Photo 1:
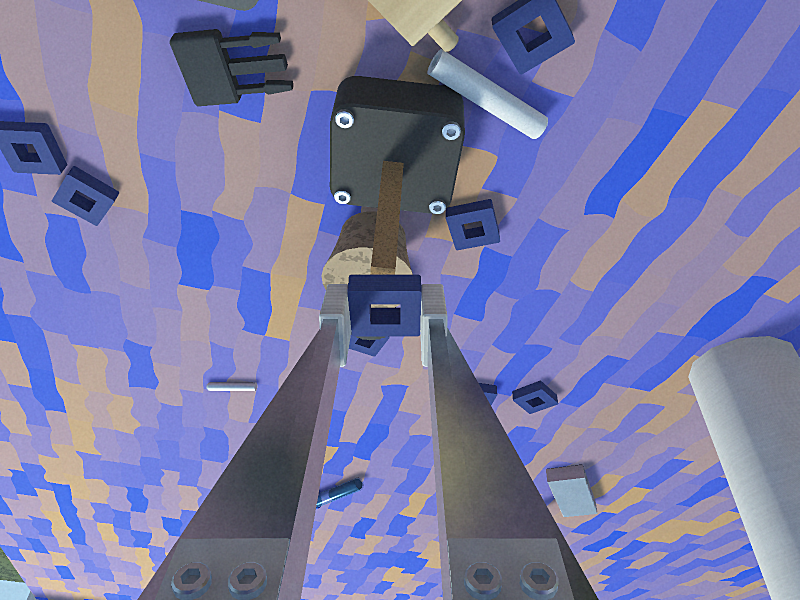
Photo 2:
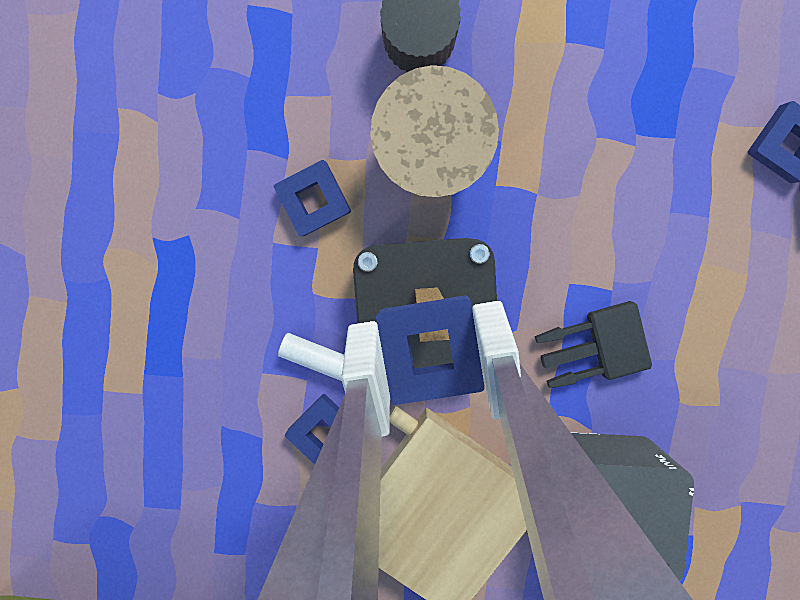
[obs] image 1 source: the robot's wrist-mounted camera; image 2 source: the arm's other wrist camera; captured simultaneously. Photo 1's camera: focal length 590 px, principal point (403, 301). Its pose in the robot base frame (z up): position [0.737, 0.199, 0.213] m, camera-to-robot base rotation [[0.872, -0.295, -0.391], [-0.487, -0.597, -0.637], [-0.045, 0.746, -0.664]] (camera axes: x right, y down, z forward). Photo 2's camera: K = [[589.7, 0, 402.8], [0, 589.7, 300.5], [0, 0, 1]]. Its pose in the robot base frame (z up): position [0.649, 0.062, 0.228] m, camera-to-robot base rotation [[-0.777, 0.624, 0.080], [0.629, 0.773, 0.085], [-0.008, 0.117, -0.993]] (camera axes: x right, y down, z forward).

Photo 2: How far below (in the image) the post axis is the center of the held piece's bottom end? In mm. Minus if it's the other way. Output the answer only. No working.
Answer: 3

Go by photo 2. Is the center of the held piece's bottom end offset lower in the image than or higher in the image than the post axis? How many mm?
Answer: lower, 3 mm

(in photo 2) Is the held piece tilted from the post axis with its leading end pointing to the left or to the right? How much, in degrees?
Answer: right, 3 deg

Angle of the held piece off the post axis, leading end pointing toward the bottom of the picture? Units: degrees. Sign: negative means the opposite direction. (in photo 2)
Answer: 0

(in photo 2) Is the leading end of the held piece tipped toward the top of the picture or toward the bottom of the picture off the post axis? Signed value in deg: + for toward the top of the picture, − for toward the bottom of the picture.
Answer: 0

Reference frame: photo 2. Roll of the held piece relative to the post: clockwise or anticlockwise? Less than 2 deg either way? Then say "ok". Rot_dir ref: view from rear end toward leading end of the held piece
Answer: anticlockwise

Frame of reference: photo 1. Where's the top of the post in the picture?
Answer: (382, 276)

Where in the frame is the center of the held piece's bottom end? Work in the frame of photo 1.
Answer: (385, 297)

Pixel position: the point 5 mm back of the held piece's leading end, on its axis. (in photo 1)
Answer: (385, 310)

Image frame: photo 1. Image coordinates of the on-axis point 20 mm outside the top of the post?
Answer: (377, 323)

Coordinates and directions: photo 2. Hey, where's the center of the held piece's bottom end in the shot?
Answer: (430, 346)

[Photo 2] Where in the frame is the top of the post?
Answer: (434, 325)

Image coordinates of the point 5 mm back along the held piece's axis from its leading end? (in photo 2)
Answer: (430, 350)

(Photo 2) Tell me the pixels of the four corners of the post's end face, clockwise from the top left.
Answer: (417, 310), (449, 308), (451, 339), (420, 341)

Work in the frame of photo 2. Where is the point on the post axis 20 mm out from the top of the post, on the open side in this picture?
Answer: (438, 339)

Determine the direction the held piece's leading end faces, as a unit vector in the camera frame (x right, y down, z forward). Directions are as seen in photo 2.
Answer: [0.05, -0.12, 0.99]

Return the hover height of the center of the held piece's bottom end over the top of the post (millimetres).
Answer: 12 mm

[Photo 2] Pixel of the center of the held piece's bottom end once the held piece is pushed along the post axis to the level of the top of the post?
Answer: (428, 337)

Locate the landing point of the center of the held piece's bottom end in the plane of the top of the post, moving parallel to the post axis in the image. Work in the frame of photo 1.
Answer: (388, 270)

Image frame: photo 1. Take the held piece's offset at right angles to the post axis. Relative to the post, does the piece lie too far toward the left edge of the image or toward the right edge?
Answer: It lies too far toward the right edge.

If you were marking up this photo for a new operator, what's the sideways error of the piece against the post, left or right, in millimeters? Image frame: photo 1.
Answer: Right, 2 mm
